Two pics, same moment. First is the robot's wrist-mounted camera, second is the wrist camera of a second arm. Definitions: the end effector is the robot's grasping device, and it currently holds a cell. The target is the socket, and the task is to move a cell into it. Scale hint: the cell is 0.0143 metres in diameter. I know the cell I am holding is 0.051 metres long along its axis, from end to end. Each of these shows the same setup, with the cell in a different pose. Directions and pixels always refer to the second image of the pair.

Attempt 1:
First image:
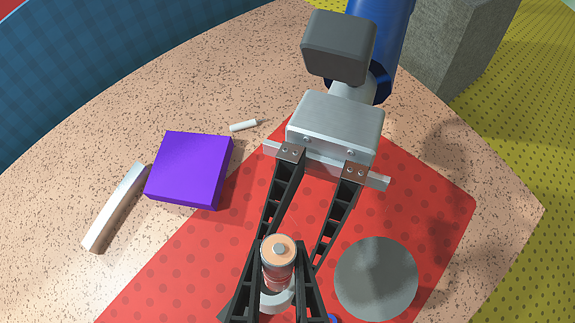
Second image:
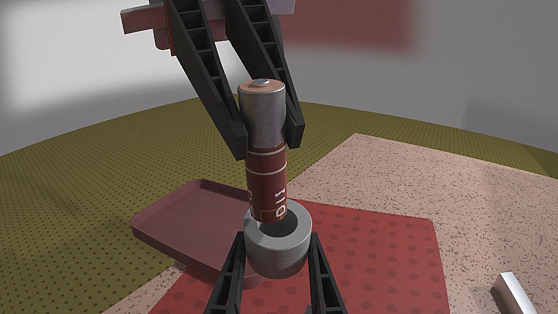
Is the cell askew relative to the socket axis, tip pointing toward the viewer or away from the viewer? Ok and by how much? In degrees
5° toward
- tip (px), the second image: (268, 211)
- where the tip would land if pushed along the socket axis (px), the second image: (268, 222)

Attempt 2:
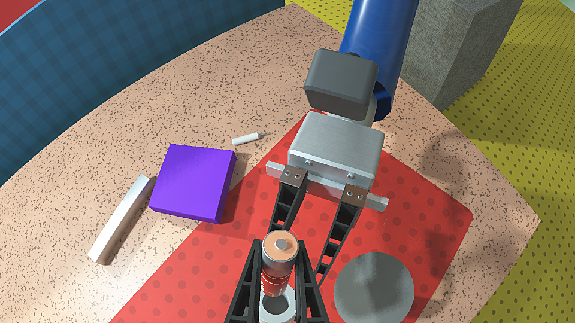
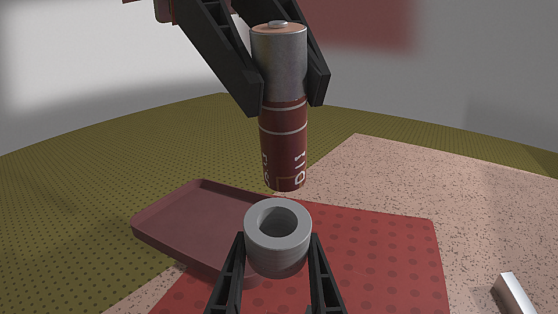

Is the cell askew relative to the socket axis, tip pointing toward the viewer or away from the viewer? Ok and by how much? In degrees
1° away
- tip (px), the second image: (285, 178)
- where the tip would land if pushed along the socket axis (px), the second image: (283, 225)
